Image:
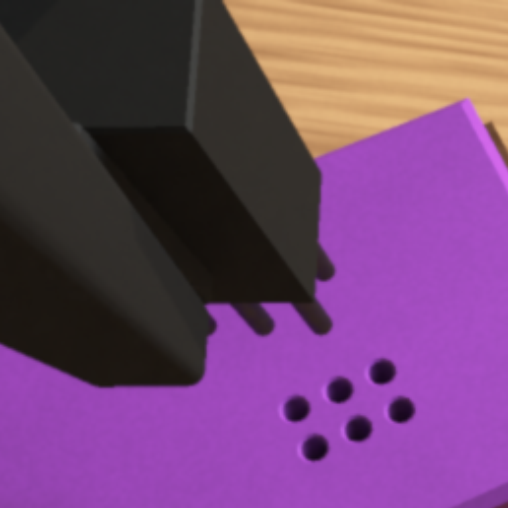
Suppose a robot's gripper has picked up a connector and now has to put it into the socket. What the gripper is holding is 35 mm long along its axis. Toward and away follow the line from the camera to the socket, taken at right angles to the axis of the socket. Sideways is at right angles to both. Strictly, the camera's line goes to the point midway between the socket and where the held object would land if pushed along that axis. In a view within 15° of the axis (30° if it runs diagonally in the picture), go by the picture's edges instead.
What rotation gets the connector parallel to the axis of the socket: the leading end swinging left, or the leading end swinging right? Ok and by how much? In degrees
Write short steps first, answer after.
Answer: Leading end at [265, 298]
30 mm back along its center line: [100, 95]
If it were straight, that would be at [138, 77]
The difference has a component of 42.9 px left
At about 15.98 px/mm, that's 42.9 / 15.98 = 2.7 mm
Its back end leans asin(2.7 / 30) = 5° that way, so its leading end points right
=> left, 5°
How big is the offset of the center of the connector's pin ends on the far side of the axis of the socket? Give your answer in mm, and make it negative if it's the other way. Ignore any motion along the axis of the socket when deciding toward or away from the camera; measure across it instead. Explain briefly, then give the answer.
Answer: Leading end at [265, 298], socket at [347, 409]
Gap along the axis ≈ 27.4 mm
Pushed straight in, it lands at [333, 417]
Its miss has a component of 0.2 px towards the camera
Scale that way ≈ 8.5 px/mm
Offset = 0.2 / 8.5 = 0.0 mm
=> 0.0
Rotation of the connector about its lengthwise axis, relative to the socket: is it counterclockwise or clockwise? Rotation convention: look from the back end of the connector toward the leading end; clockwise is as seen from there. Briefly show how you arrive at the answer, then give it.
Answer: Across its leading end, its midline runs from [199, 299] to [330, 297]
Matched to the socket, that would run from [204, 326] to [325, 270]
So it's rolled about 27° clockwise
=> clockwise
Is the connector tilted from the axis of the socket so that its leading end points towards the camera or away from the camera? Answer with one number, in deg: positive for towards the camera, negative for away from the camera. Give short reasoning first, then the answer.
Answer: Leading end at [265, 298]
30 mm back along its center line: [100, 95]
If it were straight, that would be at [138, 77]
The difference has a component of 0.5 px towards the camera
At about 13.68 px/mm, that's 0.5 / 13.68 = 0.0 mm
Its back end leans asin(0.0 / 30) = 0° that way
=> 0
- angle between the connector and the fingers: 0°
